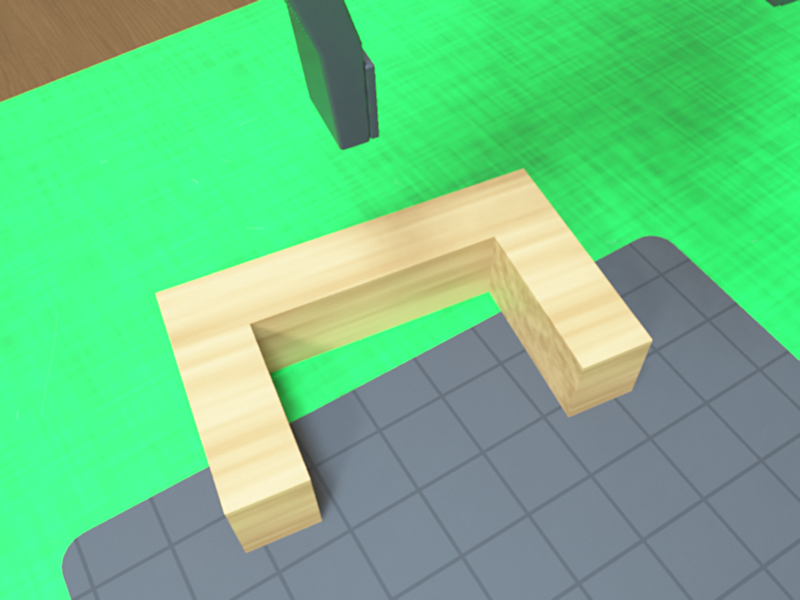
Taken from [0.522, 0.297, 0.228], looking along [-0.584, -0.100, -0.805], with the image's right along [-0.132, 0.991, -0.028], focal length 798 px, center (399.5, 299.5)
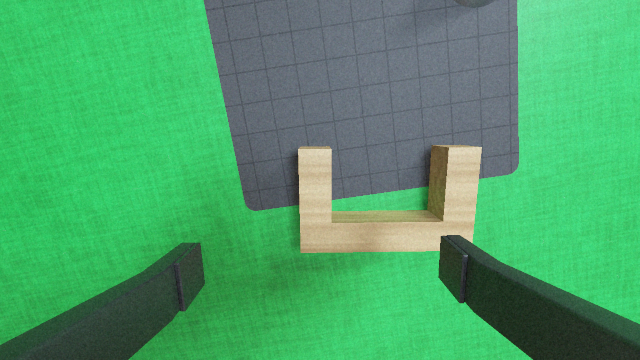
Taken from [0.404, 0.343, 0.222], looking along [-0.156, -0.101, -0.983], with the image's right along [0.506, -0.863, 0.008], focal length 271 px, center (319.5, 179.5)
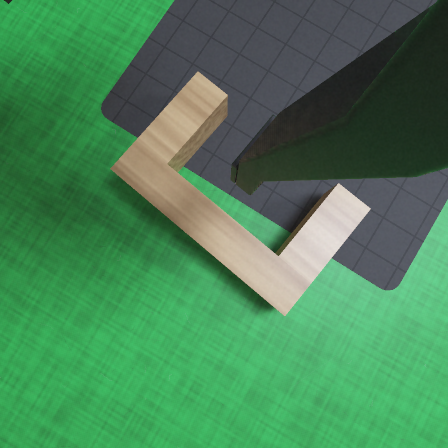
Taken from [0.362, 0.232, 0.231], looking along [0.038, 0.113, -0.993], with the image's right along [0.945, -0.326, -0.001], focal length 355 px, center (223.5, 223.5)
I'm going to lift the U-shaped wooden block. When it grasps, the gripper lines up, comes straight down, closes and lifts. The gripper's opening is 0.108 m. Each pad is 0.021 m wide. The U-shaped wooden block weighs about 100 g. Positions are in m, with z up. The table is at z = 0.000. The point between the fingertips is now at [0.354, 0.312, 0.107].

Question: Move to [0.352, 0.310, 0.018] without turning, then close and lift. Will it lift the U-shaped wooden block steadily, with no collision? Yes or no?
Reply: No

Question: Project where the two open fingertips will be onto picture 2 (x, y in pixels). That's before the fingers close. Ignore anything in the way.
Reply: [251, 211] and [389, 207]

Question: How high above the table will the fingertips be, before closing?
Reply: 0.018 m

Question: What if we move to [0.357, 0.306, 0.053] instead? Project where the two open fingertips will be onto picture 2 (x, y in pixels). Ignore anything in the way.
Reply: [247, 223] and [412, 218]

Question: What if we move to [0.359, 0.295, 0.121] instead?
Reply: [232, 287] and [494, 280]

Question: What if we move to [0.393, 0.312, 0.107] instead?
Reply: [242, 192] and [489, 185]

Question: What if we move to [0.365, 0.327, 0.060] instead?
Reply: [221, 200] and [395, 196]

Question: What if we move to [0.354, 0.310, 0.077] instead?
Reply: [227, 238] and [417, 233]

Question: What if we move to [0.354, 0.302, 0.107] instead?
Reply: [223, 273] and [456, 266]

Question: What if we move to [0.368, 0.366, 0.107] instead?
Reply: [104, 177] and [355, 170]

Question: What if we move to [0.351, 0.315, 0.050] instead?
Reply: [232, 222] and [394, 218]
